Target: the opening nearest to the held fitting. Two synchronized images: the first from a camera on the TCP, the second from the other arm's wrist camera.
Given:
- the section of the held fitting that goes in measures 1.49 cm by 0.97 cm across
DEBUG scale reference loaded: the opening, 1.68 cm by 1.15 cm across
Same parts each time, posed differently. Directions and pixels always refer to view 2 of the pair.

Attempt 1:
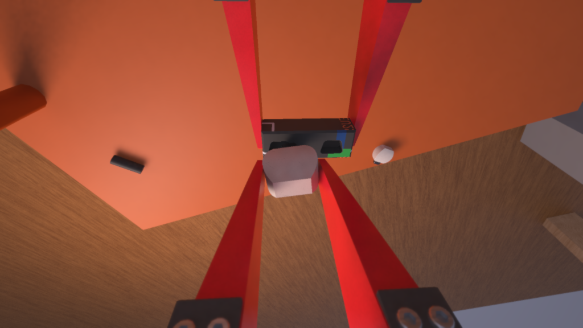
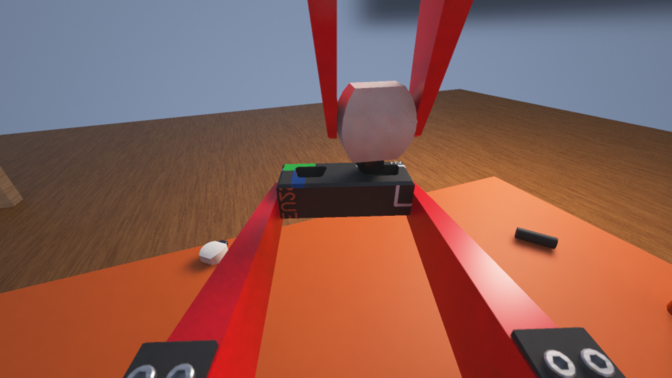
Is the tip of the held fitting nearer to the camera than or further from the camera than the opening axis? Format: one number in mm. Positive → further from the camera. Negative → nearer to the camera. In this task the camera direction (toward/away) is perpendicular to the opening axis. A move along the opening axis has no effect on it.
-2
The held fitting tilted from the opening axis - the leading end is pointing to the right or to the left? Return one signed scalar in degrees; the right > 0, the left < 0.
0
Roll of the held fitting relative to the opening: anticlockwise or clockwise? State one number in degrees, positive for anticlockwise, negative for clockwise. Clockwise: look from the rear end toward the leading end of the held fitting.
+7
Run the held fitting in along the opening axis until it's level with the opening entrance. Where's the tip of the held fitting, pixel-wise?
[370, 170]
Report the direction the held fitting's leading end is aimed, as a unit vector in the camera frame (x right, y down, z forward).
[0.01, 0.85, 0.53]
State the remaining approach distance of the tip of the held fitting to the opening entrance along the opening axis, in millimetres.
0 mm

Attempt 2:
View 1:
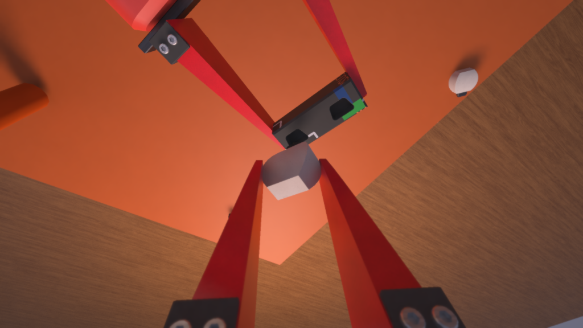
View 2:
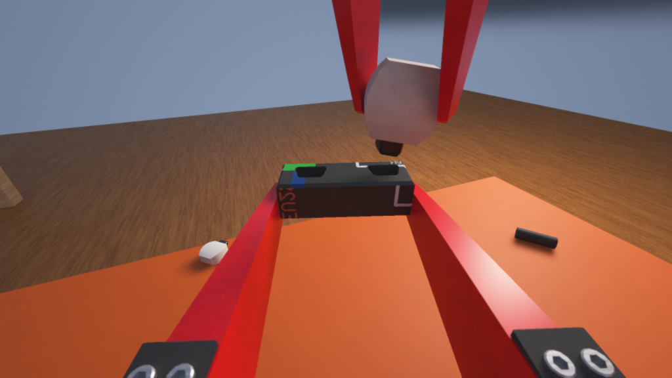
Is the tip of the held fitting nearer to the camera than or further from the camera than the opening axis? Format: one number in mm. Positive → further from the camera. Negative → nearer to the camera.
+3
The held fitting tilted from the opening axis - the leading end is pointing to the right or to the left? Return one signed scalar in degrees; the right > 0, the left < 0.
-9
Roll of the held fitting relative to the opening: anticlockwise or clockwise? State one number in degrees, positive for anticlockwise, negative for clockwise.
-6
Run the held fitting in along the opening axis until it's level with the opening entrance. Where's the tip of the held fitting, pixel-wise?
[386, 167]
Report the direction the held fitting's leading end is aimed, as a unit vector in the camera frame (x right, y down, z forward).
[-0.14, 0.84, 0.52]
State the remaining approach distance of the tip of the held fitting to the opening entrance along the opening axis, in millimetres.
9 mm

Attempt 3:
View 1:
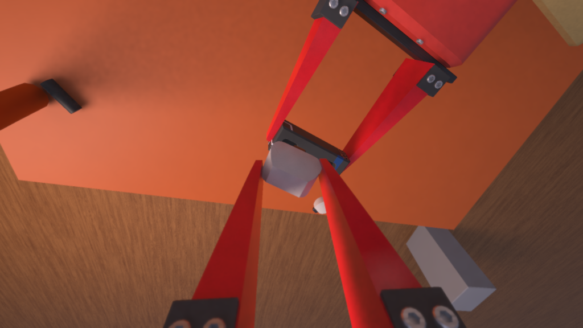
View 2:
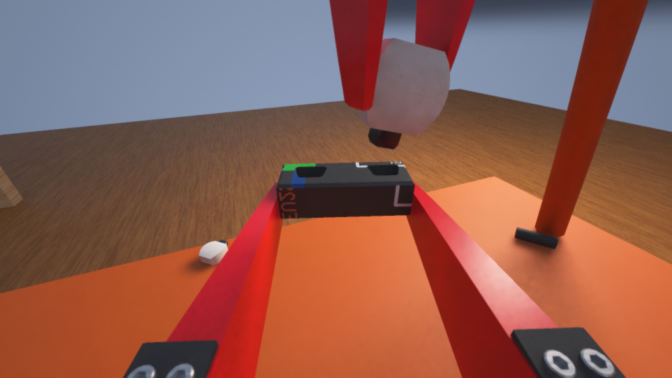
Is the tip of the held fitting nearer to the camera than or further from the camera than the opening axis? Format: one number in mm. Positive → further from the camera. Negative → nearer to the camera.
-7
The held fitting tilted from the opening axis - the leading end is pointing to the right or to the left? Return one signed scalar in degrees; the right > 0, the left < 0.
-12
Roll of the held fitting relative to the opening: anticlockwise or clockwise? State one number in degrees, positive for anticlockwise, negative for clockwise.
+8
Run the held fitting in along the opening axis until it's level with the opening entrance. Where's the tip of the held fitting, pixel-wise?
[380, 176]
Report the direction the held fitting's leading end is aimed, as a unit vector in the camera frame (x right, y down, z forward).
[-0.21, 0.88, 0.42]
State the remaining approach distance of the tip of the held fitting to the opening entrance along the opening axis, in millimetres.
17 mm
